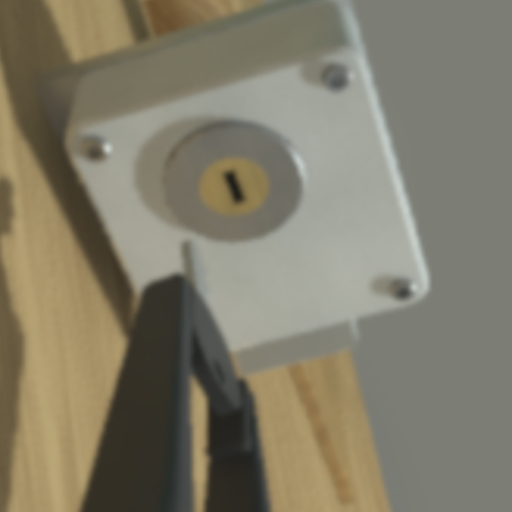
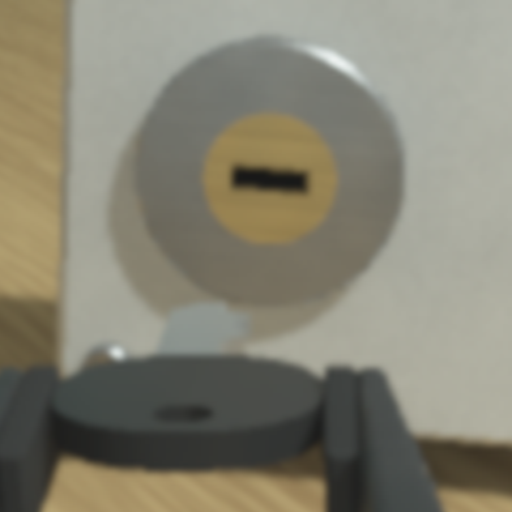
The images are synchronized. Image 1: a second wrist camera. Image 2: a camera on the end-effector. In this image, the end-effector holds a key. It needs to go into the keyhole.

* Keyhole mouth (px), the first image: (234, 186)
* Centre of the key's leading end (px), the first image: (192, 246)
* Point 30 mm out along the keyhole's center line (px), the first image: (238, 285)
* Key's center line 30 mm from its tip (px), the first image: (208, 359)
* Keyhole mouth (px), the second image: (270, 179)
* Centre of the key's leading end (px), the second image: (214, 312)
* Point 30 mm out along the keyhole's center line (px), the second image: (259, 273)
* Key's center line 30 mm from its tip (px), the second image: (187, 418)
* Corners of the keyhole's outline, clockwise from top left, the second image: (231, 163), (310, 170), (308, 195), (230, 188)
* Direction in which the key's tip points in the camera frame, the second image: [0.00, -0.31, 0.95]
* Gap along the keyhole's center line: 20.7 mm
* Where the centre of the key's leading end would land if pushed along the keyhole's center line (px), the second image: (227, 243)
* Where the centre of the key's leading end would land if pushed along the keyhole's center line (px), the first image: (193, 181)
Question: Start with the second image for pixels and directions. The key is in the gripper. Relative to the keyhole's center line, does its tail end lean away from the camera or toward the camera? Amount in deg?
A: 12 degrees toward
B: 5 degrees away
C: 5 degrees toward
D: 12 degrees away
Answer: C
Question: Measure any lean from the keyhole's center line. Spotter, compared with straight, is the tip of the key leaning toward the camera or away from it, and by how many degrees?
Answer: Away from the camera, 5°
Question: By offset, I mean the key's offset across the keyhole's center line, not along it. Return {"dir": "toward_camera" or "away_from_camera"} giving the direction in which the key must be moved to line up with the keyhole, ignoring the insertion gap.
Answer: {"dir": "toward_camera"}
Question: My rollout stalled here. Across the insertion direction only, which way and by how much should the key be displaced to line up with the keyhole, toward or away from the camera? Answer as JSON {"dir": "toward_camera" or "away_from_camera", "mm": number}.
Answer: {"dir": "toward_camera", "mm": 7.1}
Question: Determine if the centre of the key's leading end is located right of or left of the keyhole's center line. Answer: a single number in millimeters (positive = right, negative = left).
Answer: -3.2
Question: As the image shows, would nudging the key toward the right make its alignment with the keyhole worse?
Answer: No
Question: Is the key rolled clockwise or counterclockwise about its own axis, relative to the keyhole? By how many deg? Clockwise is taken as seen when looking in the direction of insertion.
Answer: Counterclockwise, 5 degrees
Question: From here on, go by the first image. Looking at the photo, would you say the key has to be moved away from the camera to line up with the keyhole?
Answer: Yes
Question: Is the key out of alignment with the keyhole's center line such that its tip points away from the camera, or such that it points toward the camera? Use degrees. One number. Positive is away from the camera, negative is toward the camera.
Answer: +2
